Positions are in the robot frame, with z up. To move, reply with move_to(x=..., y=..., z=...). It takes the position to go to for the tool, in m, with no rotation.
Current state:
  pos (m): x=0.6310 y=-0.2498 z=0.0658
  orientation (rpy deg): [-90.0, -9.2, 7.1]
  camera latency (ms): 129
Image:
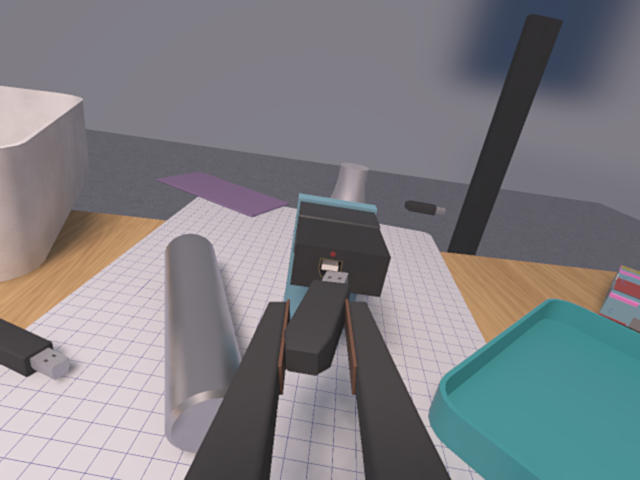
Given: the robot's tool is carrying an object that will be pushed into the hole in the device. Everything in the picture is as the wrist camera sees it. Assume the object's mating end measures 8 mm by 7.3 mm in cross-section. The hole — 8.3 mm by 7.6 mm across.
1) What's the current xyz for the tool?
x=0.6310 y=-0.2498 z=0.0658

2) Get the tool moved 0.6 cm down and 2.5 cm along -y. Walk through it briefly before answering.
Now at x=0.6310 y=-0.2498 z=0.0658
Move by x=0.0000 y=-0.0250 z=-0.0060
x: 0.6310 + 0.0000 = 0.6310
y: -0.2498 - 0.0250 = -0.2748
z: 0.0658 - 0.0060 = 0.0598
Final answer: move_to(x=0.6310, y=-0.2748, z=0.0598)
